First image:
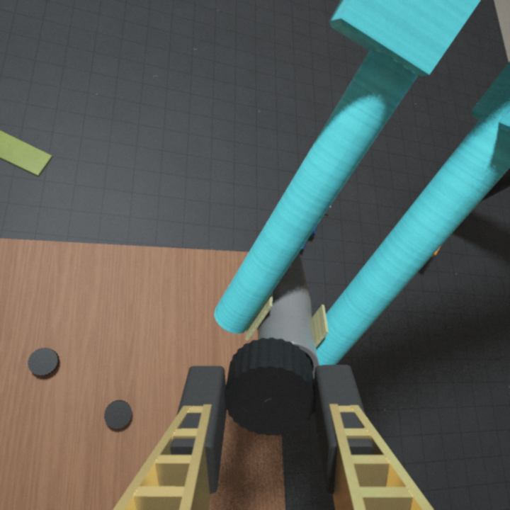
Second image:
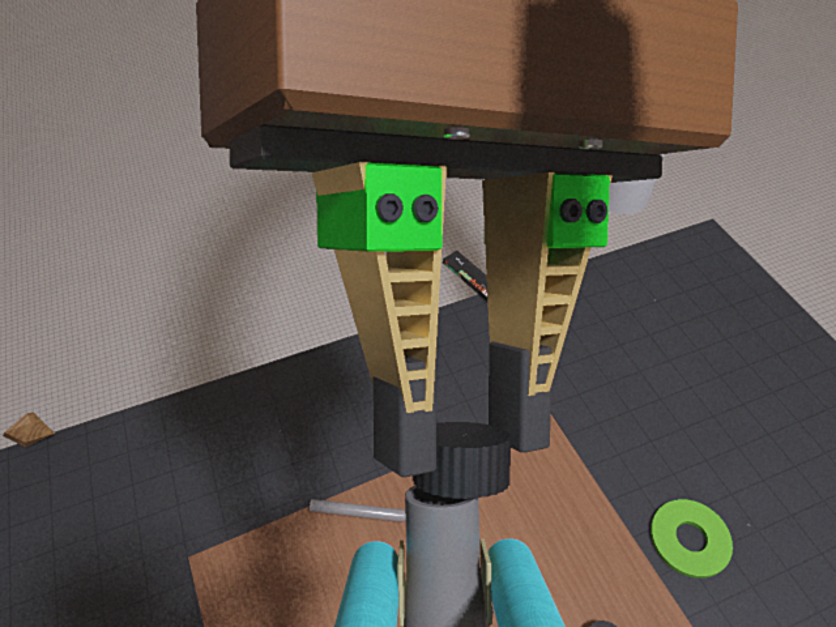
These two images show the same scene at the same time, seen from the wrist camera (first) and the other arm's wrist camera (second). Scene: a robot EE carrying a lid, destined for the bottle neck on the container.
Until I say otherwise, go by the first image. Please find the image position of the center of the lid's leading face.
(270, 371)
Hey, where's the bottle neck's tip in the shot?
(288, 367)
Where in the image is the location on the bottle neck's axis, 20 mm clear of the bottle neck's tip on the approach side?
(293, 421)
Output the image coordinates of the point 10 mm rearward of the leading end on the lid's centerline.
(269, 397)
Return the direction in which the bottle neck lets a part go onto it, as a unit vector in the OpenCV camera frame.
[0.01, -0.41, 0.91]
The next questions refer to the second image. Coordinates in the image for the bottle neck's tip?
(441, 493)
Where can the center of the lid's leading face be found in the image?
(460, 480)
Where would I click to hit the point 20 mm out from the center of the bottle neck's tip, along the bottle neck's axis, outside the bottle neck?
(440, 412)
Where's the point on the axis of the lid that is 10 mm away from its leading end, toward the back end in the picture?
(461, 441)
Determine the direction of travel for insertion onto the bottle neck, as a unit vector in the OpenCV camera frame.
[0.02, 0.99, 0.11]
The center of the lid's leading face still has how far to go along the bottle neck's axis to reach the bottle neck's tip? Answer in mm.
2.1 mm
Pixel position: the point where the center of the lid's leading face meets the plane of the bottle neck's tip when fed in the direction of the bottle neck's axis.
(461, 489)
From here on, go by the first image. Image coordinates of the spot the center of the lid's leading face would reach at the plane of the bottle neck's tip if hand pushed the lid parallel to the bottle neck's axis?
(270, 366)
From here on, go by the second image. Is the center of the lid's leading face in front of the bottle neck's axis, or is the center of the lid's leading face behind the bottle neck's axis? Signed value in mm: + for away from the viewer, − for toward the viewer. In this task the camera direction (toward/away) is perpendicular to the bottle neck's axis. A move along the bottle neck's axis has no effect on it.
2.4
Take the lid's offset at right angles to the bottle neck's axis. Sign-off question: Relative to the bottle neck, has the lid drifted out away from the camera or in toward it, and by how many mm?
Out away from the camera, 2.4 mm
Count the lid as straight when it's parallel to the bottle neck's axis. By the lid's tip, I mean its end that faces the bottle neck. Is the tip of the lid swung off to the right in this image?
No.
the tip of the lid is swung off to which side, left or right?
left
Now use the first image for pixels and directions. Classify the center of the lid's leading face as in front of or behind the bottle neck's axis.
In front
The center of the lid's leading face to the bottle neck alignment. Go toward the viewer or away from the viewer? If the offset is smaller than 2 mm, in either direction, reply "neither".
neither
